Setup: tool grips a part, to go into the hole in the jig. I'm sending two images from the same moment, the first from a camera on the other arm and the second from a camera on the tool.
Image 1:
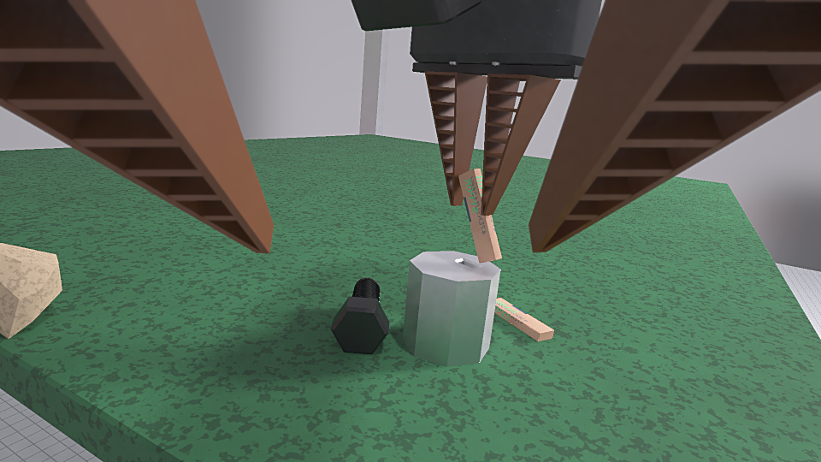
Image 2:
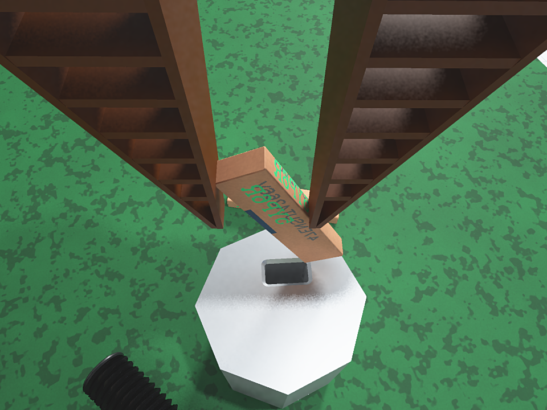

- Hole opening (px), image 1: (468, 263)
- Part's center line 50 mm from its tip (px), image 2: (255, 182)
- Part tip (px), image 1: (490, 260)
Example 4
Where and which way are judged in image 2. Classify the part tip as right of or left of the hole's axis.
Right
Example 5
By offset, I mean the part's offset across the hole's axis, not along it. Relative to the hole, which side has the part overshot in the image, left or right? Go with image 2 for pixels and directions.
Right
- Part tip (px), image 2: (322, 250)
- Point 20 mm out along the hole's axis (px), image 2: (289, 248)
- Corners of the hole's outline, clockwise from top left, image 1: (456, 260), (463, 258), (481, 265), (473, 267)
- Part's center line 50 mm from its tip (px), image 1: (472, 185)
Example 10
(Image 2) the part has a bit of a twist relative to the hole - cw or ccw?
cw
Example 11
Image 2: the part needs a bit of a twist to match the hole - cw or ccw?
ccw
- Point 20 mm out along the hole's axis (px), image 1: (472, 233)
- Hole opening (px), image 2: (286, 271)
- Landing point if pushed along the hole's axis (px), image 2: (321, 256)
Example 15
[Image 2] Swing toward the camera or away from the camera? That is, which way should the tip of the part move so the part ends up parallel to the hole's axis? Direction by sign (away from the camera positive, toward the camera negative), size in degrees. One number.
-8
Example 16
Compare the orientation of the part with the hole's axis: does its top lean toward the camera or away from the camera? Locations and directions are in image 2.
Toward
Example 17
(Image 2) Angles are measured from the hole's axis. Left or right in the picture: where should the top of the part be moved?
Right
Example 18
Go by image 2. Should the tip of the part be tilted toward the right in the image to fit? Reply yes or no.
no
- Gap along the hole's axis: 4.7 mm
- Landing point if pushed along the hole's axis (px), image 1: (489, 268)
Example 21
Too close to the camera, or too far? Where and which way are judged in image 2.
Too far.
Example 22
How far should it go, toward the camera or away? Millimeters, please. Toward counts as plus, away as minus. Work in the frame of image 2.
+8.7 mm
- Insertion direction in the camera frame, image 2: [-0.01, 0.49, 0.87]
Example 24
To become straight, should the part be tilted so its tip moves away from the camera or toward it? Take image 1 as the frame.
It should be tilted so its tip moves away from the camera.
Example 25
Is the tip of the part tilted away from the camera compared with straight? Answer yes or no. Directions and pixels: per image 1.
no
